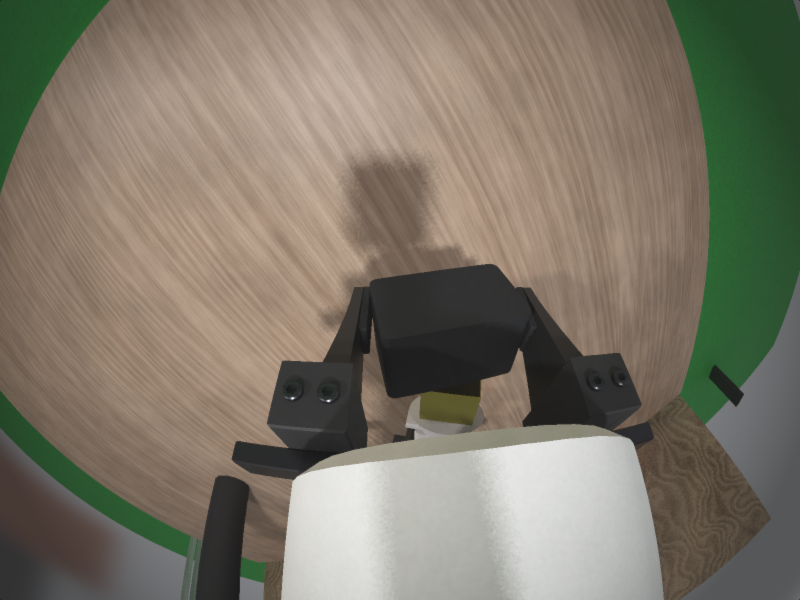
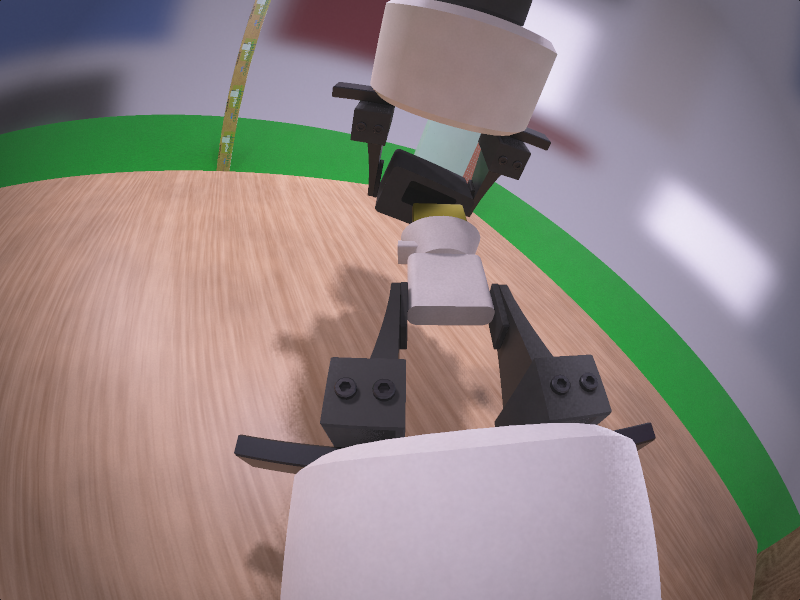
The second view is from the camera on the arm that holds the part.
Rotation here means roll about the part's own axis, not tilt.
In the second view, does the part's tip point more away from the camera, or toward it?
away
